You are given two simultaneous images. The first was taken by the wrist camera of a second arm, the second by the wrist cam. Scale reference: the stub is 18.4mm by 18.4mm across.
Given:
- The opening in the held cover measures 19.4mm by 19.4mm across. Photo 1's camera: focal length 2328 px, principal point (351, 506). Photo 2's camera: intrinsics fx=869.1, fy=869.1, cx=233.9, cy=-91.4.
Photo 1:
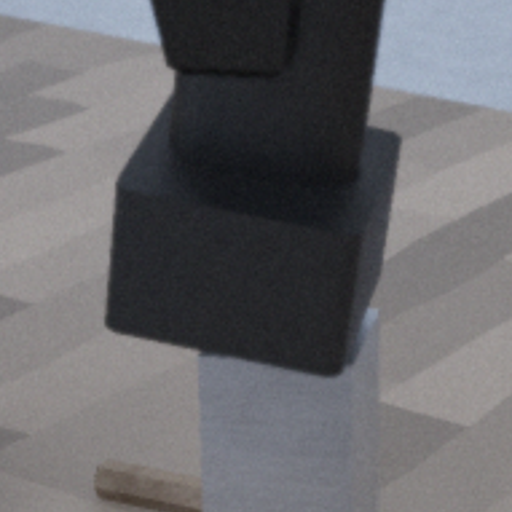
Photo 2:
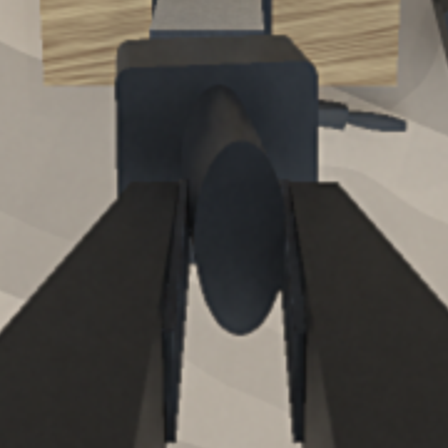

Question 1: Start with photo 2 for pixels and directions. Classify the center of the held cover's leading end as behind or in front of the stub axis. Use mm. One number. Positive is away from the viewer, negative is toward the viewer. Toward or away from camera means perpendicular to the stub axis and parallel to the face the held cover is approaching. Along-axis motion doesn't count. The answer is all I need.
5.2

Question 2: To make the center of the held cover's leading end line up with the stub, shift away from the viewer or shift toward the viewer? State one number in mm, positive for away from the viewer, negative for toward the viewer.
-5.2

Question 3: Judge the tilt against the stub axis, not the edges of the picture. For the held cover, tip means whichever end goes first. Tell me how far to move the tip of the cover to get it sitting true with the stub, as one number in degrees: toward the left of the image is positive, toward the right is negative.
-6°

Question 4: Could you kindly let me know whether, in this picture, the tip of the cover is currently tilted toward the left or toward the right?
The tip is tilted toward the left.

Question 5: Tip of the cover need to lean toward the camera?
Yes
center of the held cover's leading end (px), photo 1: (247, 299)
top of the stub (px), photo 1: (290, 332)
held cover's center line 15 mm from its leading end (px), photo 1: (260, 186)
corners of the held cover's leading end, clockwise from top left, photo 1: (162, 223), (383, 269), (339, 382), (99, 331)
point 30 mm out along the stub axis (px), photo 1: (287, 85)
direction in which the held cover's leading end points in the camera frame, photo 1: [-0.13, 0.82, 0.56]
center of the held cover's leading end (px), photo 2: (206, 123)
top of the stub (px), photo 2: (206, 83)
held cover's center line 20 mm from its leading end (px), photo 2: (219, 168)
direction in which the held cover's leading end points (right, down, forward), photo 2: [-0.12, -0.06, 0.99]
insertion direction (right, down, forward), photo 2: [0.00, -0.22, 0.98]
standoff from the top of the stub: 3.8 mm
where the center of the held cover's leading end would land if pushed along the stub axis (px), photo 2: (207, 112)
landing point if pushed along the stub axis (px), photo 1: (247, 329)
